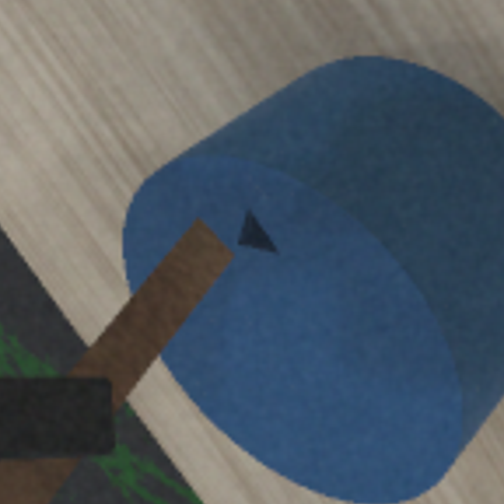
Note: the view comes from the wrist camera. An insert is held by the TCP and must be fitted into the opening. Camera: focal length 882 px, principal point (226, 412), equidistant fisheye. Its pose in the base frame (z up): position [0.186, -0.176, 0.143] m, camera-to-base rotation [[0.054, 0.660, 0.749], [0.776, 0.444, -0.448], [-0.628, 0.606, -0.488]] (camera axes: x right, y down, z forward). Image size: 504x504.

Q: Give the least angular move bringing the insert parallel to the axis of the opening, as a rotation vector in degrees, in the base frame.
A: [10, -4, 0]
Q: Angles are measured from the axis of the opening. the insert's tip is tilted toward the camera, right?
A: no
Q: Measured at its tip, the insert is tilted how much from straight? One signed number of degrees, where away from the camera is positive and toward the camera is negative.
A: +4°
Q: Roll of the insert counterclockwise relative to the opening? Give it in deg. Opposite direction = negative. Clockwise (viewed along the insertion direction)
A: 0
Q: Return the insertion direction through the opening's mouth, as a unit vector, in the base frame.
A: [0.00, 0.00, -1.00]
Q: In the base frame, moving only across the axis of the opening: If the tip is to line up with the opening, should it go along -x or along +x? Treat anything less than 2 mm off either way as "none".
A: +x
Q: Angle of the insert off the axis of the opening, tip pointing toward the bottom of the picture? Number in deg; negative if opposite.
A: -10
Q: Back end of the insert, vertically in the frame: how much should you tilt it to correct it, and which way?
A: 10°, up
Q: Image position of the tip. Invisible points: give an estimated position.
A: (208, 241)
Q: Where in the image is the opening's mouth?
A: (255, 235)
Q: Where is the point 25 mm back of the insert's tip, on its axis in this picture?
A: (126, 342)
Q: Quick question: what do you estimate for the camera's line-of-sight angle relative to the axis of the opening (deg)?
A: 52 deg
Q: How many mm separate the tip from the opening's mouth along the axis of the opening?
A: 9.3 mm
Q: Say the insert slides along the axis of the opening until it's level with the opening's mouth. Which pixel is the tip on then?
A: (242, 214)
